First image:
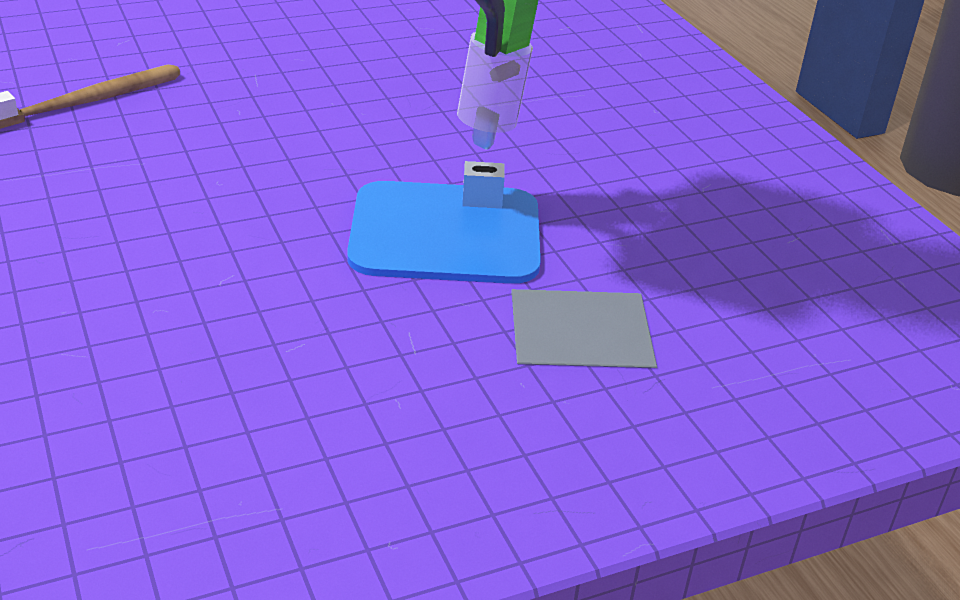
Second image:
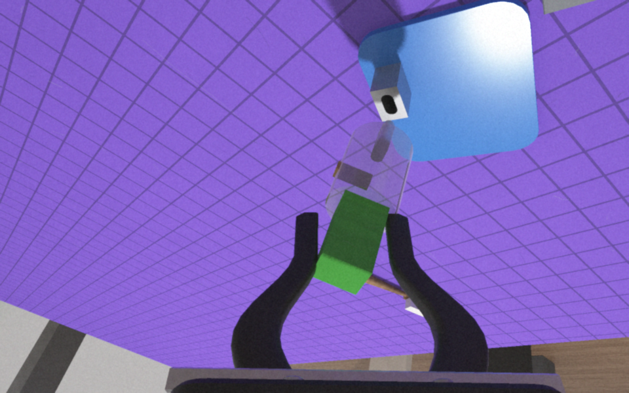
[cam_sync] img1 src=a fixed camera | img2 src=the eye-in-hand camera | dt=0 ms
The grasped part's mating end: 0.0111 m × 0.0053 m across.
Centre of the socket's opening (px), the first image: (484, 169)
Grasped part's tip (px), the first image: (481, 145)
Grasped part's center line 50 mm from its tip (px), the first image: (502, 39)
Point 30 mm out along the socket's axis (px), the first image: (488, 109)
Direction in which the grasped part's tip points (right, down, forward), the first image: [-0.17, 0.81, 0.56]
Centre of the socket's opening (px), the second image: (389, 104)
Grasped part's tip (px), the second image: (387, 127)
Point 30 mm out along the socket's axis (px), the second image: (380, 155)
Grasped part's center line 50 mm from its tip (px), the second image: (359, 214)
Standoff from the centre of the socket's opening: 12.2 mm
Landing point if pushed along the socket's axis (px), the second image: (390, 108)
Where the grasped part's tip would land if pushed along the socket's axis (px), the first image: (480, 169)

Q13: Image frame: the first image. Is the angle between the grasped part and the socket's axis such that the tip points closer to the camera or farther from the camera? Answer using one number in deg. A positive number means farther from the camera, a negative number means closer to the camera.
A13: -3

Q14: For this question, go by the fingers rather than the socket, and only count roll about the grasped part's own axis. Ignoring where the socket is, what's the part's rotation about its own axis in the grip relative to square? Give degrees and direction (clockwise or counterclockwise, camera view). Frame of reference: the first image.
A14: 13° clockwise

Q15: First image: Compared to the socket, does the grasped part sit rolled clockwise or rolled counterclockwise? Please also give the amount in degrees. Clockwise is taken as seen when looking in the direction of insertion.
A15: Clockwise, 38 degrees

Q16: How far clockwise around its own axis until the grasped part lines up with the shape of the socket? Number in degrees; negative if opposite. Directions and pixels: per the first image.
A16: -38

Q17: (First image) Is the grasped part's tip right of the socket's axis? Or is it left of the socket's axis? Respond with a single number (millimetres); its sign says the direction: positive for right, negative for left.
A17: -2.0

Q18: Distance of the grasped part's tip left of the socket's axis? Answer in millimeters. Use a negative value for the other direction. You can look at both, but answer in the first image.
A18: 2.0

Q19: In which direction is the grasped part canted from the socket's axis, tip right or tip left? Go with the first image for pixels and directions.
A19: Left

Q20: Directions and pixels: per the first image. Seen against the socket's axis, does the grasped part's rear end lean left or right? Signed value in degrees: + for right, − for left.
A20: 6

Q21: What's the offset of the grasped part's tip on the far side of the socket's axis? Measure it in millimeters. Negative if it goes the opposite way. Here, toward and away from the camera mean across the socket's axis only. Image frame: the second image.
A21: 1.7
